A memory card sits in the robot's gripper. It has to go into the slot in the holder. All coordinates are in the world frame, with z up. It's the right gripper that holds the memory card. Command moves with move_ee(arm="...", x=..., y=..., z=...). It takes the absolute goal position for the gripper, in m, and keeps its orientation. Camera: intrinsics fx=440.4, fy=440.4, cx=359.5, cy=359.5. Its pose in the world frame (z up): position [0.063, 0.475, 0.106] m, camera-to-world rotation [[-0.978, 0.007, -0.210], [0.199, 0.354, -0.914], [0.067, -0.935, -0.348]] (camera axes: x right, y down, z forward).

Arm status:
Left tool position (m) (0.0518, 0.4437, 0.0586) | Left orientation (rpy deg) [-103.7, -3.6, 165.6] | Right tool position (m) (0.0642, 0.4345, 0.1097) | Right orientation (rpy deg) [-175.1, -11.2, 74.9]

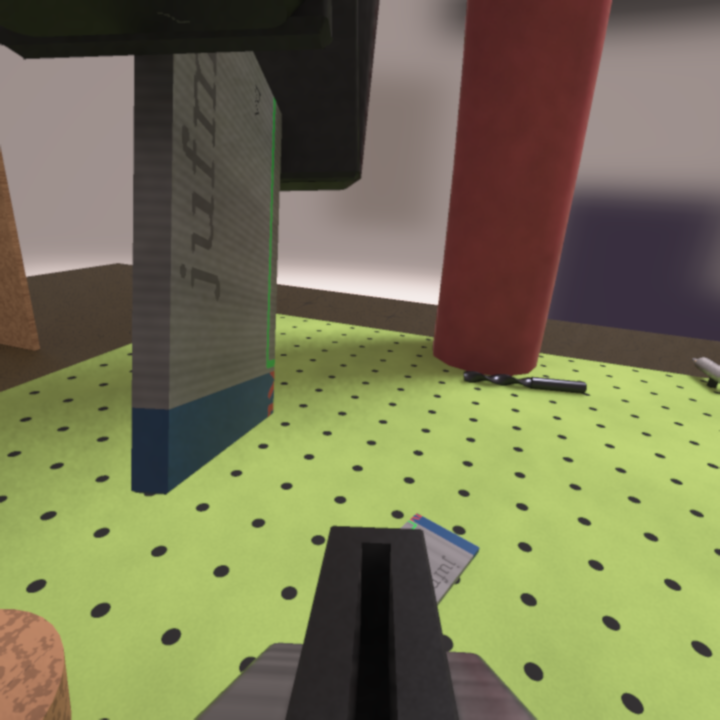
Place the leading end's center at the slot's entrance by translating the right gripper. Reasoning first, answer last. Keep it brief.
Now at (0.0642, 0.4345, 0.1097)
Move by (-0.0124, 0.0064, -0.0145)
x: 0.0642 - 0.0124 = 0.0518
y: 0.4345 + 0.0064 = 0.4409
z: 0.1097 - 0.0145 = 0.0952
Answer: move_ee(arm="right", x=0.0518, y=0.4409, z=0.0952)
